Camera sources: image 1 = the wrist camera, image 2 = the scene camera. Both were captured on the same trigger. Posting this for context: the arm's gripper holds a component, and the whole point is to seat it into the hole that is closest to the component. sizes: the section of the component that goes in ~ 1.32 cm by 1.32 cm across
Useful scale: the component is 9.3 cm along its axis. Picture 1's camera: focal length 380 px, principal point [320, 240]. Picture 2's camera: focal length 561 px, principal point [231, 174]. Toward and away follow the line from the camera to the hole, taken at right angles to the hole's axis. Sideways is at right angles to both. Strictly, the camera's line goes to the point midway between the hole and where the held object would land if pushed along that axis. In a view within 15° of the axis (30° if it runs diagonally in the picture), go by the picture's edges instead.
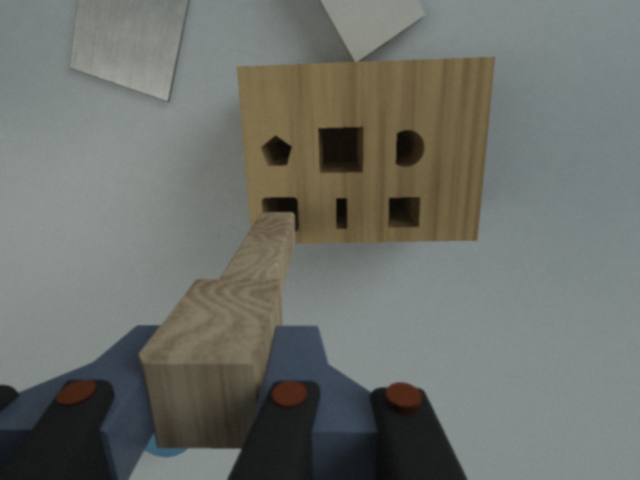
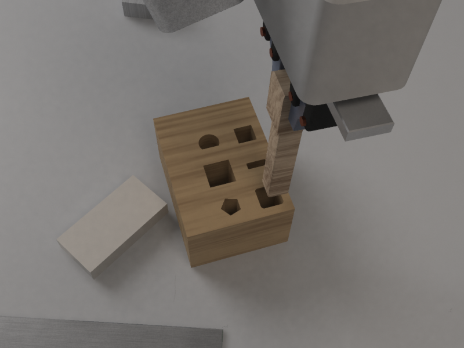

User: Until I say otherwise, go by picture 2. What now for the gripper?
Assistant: Tilt the component's back end 2° nearer to the camera, pivoting on its leading end. Shift the component 2.8 mm to the left and 1.6 mm nearer to the camera. Then slide it straight in.
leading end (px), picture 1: [277, 229]
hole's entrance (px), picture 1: [280, 214]
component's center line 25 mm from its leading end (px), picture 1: [268, 252]
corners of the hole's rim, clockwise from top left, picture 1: [261, 197], [297, 196], [299, 232], [263, 232]
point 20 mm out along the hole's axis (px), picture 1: [272, 227]
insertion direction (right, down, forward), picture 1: [0.04, -0.29, 0.96]
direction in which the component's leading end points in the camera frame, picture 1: [0.02, -0.33, 0.94]
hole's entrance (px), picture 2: [269, 196]
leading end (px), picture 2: [275, 186]
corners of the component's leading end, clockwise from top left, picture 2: [261, 179], [282, 175], [288, 193], [268, 197]
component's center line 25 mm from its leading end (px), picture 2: [279, 163]
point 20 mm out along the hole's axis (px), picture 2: [271, 179]
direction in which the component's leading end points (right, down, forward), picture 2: [-0.04, 0.56, 0.83]
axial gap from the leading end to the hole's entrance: 10.2 mm
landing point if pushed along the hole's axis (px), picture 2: [274, 194]
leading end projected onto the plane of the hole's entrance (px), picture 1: [281, 222]
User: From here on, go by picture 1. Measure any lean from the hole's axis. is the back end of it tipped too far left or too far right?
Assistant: right
